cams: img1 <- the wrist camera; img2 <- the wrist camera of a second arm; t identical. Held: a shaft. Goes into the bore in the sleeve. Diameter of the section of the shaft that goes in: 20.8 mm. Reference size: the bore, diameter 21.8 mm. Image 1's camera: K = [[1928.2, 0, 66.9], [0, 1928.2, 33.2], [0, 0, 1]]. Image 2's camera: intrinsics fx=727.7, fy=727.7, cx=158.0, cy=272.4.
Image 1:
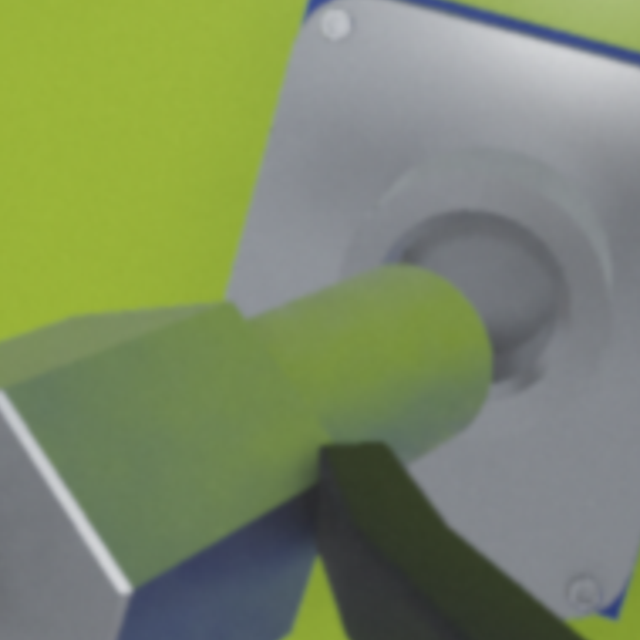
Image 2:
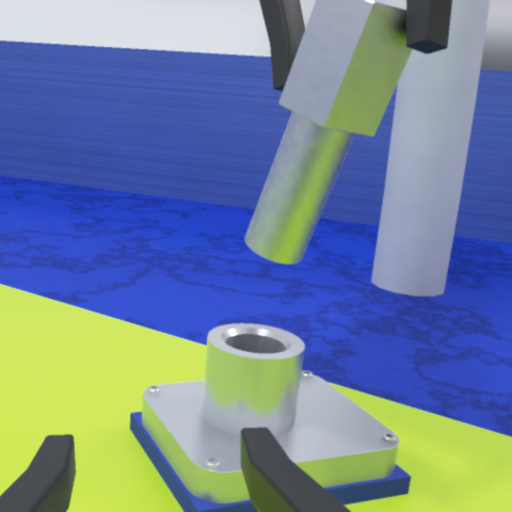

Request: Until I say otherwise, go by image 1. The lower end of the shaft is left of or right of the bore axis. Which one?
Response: Left
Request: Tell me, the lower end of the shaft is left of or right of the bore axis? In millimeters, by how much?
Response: Left, 4.9 mm
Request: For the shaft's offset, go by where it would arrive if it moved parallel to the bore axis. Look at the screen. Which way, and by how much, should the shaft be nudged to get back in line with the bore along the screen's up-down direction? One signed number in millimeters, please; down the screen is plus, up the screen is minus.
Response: +1.2 mm
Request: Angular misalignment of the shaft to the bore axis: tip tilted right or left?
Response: Right
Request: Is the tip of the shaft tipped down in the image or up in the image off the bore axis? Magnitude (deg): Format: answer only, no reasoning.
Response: Up, 1 degree
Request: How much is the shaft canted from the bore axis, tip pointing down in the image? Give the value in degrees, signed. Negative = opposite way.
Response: -1
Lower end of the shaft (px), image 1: (404, 355)
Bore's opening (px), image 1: (470, 306)
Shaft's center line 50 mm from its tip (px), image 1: (176, 471)
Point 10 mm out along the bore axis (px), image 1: (465, 321)
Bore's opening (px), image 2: (255, 340)
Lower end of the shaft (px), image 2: (273, 247)
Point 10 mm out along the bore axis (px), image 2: (258, 314)
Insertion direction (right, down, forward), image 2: [-0.06, 0.96, 0.27]
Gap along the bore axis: 36.0 mm
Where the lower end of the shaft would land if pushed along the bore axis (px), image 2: (262, 345)
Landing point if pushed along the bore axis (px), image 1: (433, 295)
